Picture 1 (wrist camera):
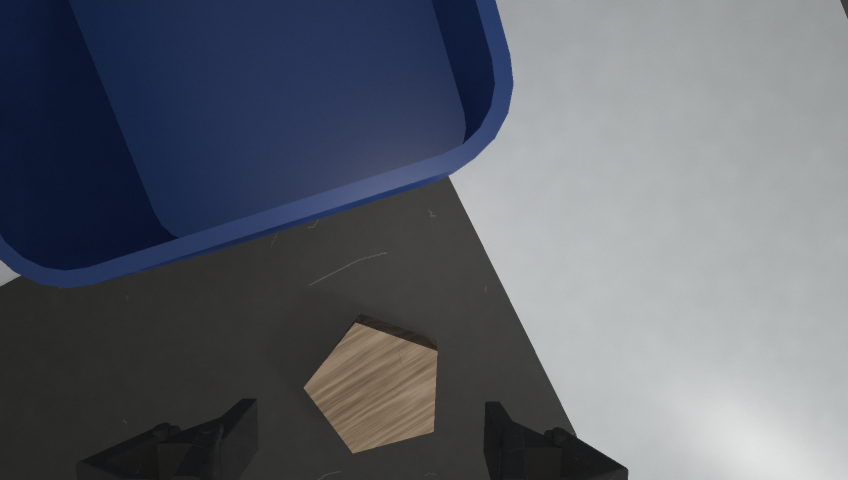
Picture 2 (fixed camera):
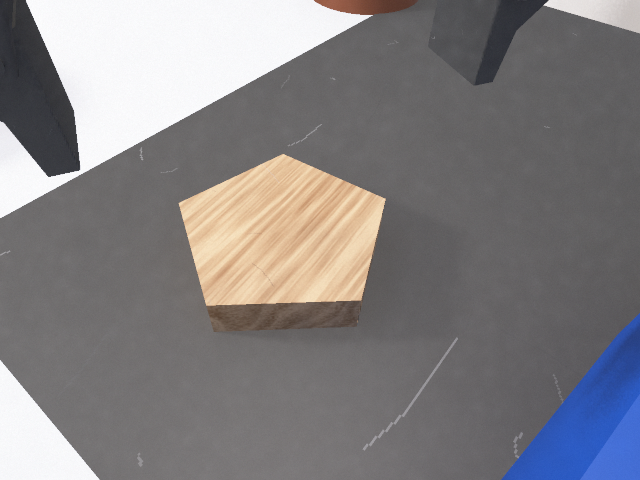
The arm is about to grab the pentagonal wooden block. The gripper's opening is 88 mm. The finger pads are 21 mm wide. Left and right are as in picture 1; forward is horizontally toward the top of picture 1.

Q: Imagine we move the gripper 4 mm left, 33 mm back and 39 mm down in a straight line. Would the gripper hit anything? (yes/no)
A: no
